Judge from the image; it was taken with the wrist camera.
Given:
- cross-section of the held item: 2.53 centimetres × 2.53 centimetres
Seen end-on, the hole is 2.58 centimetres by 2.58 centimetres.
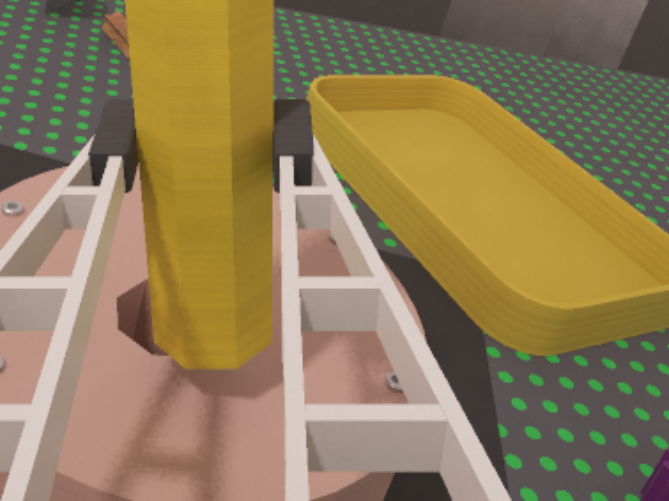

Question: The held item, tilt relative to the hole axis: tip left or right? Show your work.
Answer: Tip at (214, 328)
50 mm back along its center line: (207, 134)
If it were straight, that would be at (268, 134)
The difference has a component of 59.5 px left
At about 5.17 px/mm, that's 59.5 / 5.17 = 11.5 mm
Its upper end leans asin(11.5 / 50) = 13° that way, so its tip points right
Answer: right

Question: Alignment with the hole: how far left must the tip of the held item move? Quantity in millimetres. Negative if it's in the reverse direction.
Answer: +10.3

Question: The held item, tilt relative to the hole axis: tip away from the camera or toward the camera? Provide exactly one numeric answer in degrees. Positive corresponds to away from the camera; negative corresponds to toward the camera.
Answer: +4

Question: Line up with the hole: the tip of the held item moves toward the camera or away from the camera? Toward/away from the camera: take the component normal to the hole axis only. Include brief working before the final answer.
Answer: Tip at (214, 328), hole at (171, 316)
Gap along the axis ≈ 11.0 mm
Pushed straight in, it lands at (204, 366)
Its miss has a component of 40.0 px toward the camera
Scale that way ≈ 3.04 px/mm
Offset = 40.0 / 3.04 = 13.2 mm
Answer: away

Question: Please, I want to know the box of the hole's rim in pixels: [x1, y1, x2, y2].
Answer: [116, 279, 225, 357]

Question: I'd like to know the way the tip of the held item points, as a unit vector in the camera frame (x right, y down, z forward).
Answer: [0.00, 0.88, 0.47]
